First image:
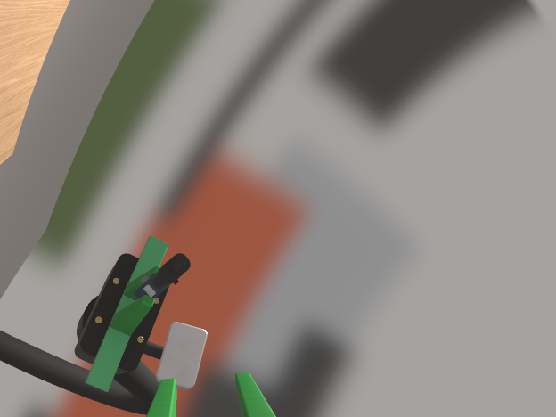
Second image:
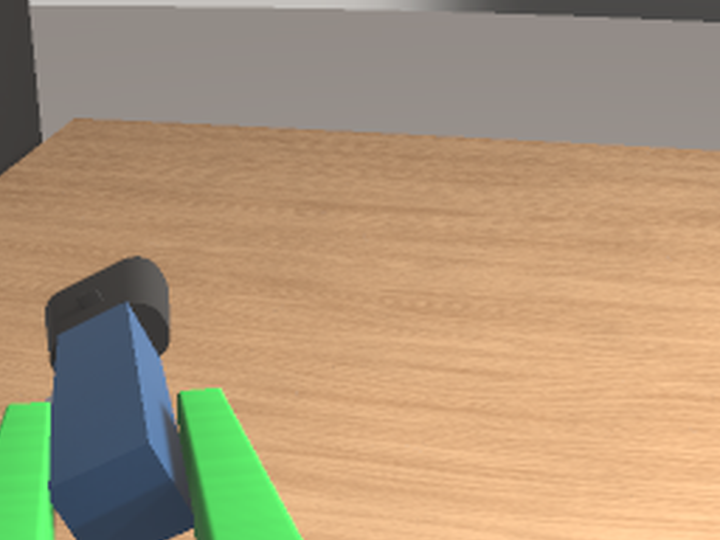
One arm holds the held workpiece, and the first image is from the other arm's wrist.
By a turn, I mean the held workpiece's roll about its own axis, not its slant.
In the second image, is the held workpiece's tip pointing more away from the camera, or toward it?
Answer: Away
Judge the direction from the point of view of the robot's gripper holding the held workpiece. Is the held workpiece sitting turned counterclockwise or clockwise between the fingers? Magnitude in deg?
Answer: Counterclockwise, 24°
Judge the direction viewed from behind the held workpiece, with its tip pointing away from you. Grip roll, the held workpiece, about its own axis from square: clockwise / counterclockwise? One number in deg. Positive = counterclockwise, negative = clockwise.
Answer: 24
